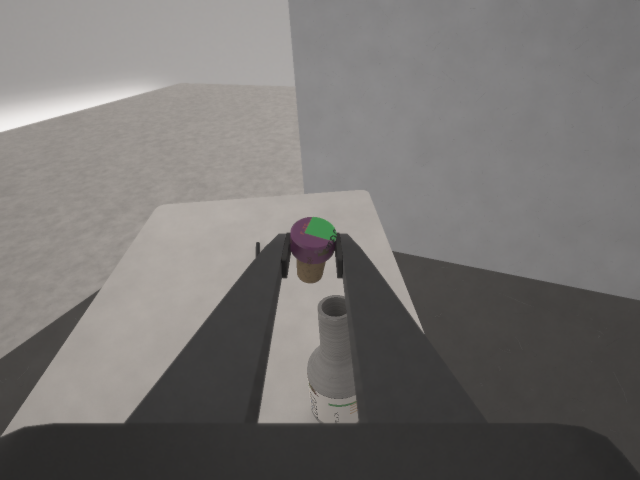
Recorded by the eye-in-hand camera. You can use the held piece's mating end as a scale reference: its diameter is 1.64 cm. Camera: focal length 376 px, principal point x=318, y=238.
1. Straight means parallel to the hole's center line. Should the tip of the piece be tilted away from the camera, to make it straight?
No
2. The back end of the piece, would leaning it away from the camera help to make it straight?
Yes
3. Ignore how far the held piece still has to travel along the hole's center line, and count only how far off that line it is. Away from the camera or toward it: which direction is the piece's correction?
Toward the camera.
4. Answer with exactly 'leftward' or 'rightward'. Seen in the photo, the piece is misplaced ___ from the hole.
leftward
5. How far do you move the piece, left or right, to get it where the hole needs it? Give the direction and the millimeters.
13.5 mm right
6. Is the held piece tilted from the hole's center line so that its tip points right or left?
Left
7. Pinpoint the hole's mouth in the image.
x=335, y=306
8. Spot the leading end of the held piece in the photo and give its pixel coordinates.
x=309, y=273
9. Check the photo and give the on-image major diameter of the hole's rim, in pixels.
29 px
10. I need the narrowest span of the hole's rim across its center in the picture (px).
19 px
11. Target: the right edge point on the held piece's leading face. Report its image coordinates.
x=322, y=273
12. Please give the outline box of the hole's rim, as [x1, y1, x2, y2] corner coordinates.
[321, 297, 349, 316]
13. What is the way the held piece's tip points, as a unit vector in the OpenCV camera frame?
[-0.07, 0.68, 0.73]
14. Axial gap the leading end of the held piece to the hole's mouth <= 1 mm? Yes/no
No
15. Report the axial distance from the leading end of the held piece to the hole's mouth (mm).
24.7 mm
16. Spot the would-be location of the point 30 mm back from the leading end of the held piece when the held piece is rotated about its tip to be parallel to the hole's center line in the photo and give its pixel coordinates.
x=305, y=226
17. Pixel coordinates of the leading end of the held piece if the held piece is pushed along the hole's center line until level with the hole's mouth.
x=312, y=306
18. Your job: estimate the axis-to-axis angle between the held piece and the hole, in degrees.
16.7 degrees
